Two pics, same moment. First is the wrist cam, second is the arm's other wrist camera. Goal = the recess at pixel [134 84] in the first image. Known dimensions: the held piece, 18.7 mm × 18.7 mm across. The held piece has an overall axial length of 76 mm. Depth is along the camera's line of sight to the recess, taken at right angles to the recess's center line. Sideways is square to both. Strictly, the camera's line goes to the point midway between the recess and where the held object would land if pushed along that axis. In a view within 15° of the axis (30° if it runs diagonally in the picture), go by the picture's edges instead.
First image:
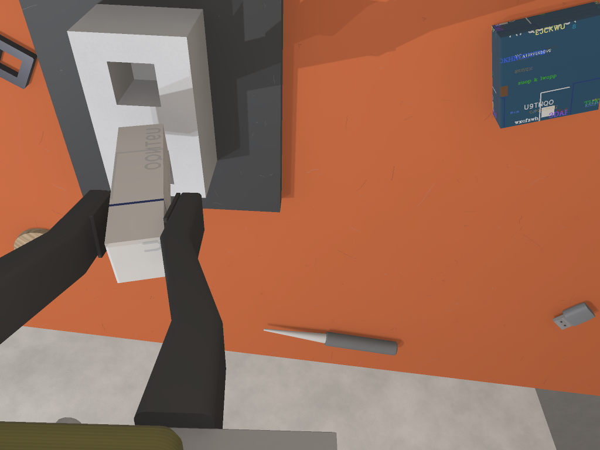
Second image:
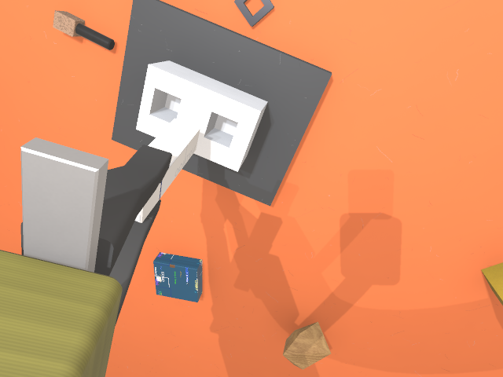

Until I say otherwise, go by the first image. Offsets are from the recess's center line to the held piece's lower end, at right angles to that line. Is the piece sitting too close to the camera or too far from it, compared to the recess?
Too far

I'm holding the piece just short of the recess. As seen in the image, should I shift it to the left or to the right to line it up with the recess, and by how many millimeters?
To the left, 15.9 mm

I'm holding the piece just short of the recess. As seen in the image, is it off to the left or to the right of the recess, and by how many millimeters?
To the right, 15.9 mm

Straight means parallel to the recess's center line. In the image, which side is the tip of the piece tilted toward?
Left

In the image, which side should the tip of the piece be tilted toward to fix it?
Right

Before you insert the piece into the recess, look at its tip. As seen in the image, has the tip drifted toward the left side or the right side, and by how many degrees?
The left side, 12 degrees
